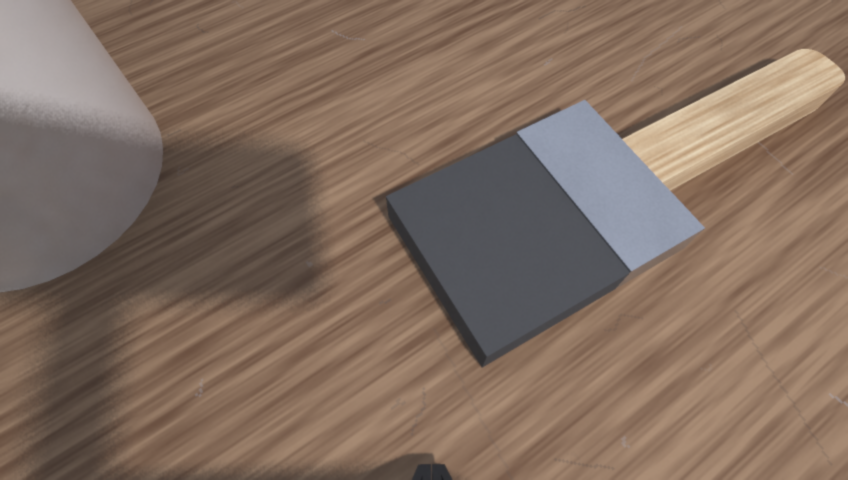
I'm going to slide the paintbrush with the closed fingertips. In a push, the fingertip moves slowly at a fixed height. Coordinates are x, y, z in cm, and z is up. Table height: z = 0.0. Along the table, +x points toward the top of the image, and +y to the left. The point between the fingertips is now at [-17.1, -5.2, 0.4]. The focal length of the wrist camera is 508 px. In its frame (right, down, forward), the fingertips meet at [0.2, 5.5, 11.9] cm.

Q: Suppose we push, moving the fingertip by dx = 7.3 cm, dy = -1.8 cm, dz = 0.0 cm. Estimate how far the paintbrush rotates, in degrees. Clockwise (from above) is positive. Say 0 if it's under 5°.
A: 15

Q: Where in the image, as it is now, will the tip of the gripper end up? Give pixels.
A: [491, 206]

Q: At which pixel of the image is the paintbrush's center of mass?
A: [608, 184]
